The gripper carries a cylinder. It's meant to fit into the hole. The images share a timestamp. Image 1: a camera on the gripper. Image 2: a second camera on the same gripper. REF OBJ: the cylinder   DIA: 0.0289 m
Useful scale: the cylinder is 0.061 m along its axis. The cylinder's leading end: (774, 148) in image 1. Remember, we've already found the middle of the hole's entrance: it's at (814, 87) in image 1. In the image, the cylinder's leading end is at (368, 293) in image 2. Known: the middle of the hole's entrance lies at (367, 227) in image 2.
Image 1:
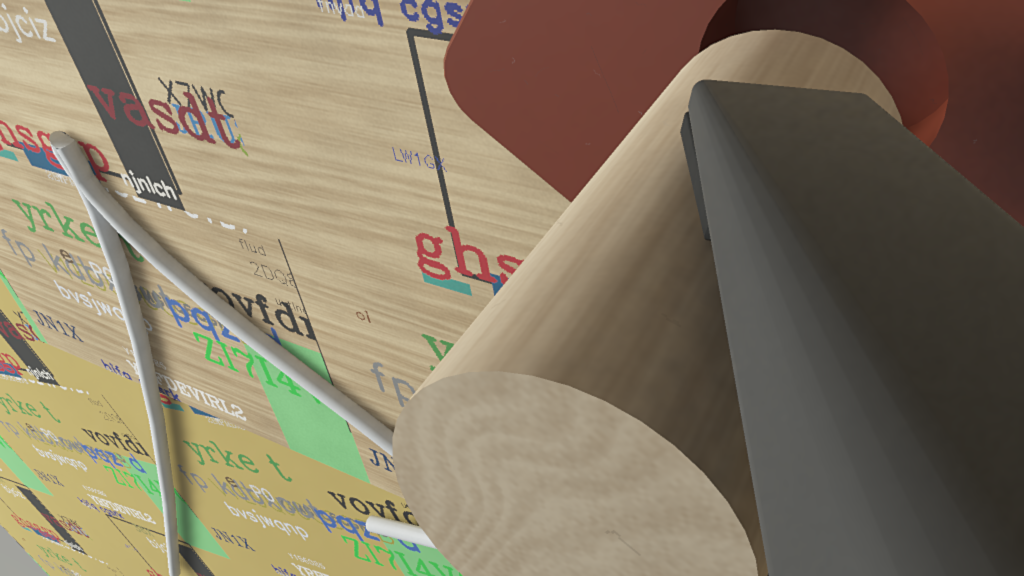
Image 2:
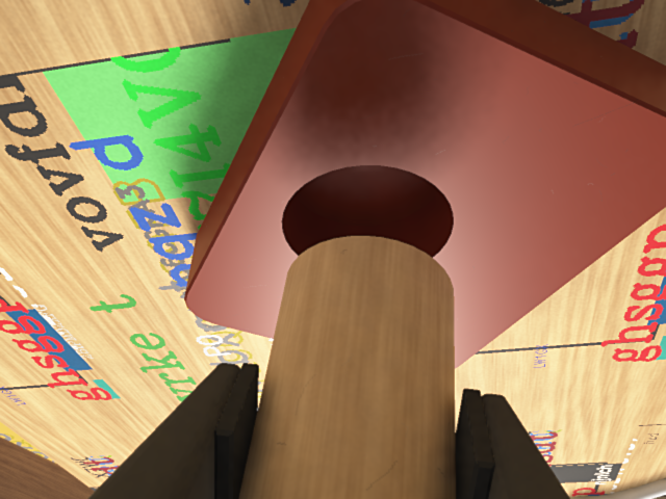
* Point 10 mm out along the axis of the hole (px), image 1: (789, 126)
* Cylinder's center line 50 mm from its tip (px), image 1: (617, 427)
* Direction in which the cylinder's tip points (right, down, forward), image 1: [0.45, -0.56, 0.70]
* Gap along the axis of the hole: 15 mm
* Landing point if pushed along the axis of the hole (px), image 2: (367, 227)
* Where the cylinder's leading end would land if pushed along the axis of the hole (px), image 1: (813, 87)
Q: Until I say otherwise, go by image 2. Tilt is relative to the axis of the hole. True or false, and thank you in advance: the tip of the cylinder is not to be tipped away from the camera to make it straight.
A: True
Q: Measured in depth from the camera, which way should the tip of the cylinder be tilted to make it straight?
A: Toward the camera
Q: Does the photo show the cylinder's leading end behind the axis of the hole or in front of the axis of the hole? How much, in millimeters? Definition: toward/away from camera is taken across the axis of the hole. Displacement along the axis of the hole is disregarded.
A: 0 mm
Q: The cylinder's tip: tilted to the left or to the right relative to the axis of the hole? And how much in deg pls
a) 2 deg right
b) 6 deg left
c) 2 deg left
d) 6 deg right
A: d
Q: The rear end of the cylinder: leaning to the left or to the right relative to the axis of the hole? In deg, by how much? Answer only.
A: Left, 6 deg
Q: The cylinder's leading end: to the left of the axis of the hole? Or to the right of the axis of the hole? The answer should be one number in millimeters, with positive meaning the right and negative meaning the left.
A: 0
